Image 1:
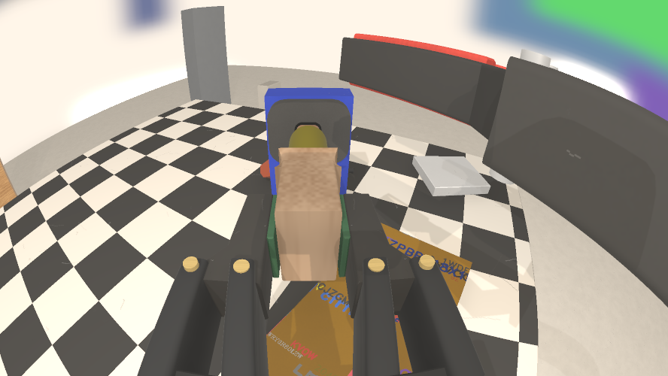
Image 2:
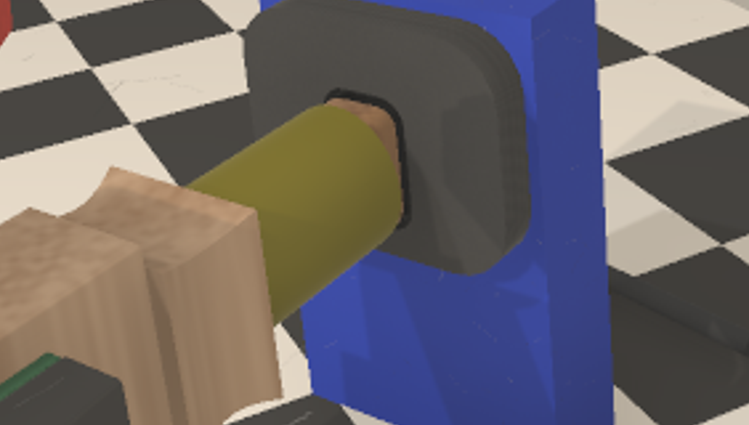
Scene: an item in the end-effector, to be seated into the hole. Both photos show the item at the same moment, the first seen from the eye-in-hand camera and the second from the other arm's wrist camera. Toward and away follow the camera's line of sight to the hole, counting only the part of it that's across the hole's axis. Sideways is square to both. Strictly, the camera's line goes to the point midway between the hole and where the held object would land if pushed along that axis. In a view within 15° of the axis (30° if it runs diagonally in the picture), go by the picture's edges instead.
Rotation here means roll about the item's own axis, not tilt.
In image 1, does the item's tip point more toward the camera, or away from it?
away
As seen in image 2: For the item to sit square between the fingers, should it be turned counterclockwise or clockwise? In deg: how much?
0°
